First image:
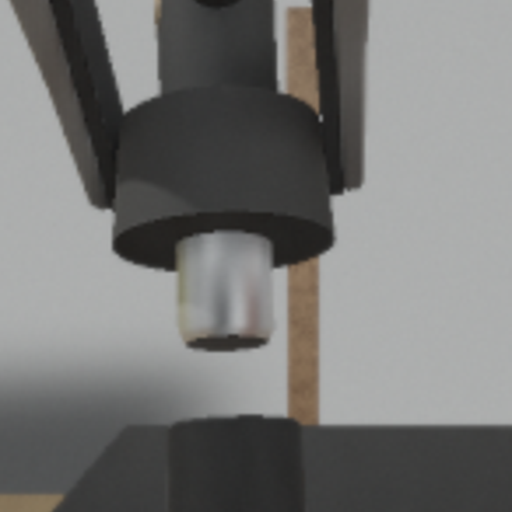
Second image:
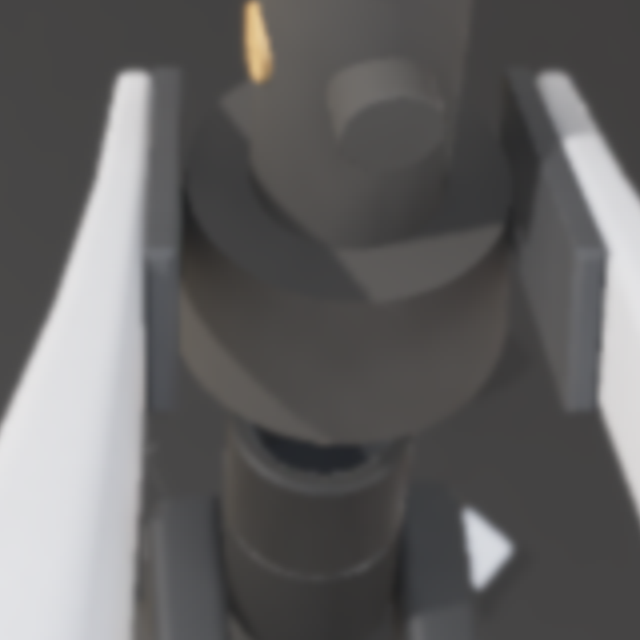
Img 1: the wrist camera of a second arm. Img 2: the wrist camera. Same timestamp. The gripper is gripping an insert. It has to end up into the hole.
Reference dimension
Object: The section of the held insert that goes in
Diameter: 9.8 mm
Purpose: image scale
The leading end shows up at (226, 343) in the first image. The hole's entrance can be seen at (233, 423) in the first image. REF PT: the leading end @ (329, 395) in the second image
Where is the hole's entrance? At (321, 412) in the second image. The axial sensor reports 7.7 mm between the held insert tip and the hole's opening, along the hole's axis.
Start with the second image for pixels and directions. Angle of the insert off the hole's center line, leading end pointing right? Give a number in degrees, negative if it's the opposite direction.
0
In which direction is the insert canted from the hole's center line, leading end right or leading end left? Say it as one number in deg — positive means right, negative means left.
0
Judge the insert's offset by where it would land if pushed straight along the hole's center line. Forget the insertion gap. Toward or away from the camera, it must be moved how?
Away from the camera
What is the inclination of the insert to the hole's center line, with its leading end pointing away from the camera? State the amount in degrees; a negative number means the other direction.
0
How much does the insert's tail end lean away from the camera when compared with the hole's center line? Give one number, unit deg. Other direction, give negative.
0
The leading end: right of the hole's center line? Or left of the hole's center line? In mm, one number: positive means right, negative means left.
0
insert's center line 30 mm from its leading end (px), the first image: (218, 67)
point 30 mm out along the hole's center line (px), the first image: (224, 149)
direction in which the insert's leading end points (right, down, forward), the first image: [0.03, 0.98, -0.21]
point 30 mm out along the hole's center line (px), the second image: (344, 138)
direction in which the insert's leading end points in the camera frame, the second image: [-0.01, 0.73, 0.68]
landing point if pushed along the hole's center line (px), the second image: (323, 457)
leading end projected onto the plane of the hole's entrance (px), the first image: (229, 418)
